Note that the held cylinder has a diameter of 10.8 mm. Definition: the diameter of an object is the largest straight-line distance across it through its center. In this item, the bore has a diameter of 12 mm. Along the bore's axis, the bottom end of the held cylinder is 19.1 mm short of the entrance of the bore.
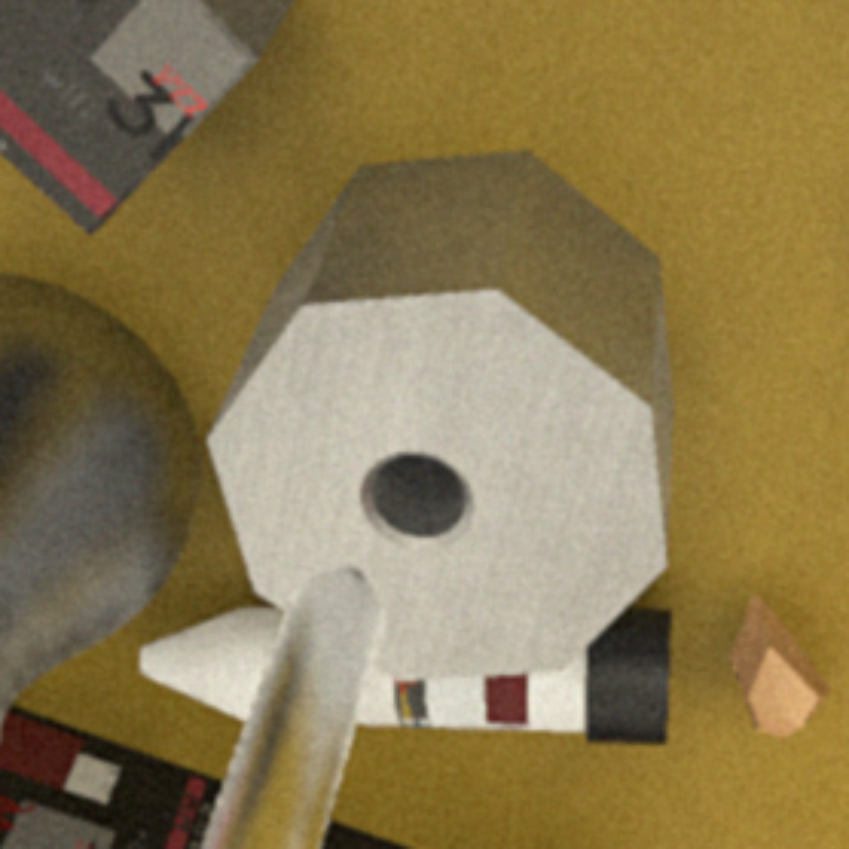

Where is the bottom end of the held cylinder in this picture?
(348,578)
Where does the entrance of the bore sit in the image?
(417,501)
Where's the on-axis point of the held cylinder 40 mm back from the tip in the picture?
(269,822)
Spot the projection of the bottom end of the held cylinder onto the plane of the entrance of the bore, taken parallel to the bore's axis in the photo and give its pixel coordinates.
(374,490)
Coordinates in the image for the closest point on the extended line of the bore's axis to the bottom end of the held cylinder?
(395,590)
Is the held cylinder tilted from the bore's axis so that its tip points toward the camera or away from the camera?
Toward
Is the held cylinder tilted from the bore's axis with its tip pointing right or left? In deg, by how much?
Right, 1 deg
